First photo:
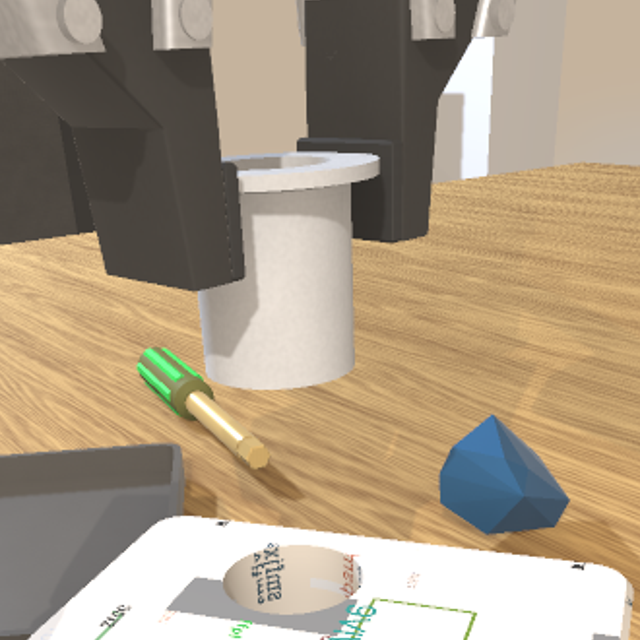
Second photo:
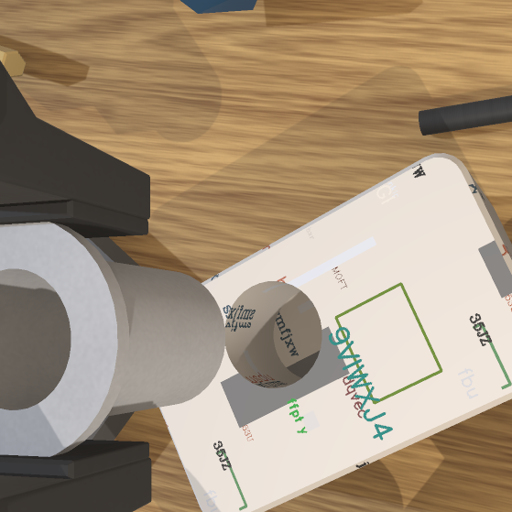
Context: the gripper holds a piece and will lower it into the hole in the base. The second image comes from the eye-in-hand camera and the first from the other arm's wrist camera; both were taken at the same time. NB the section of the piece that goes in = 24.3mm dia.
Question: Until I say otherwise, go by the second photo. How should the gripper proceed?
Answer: Move the piece 0.8 mm farther from the camera. Then guide it straight in.
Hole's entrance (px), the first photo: [293, 577]
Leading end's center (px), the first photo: [280, 366]
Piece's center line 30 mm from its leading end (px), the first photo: [267, 163]
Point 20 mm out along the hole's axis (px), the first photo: [286, 477]
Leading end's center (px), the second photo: [165, 338]
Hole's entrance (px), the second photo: [272, 334]
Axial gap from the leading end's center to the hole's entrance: 40.0 mm
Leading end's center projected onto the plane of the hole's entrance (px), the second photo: [275, 337]
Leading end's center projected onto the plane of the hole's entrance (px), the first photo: [293, 579]
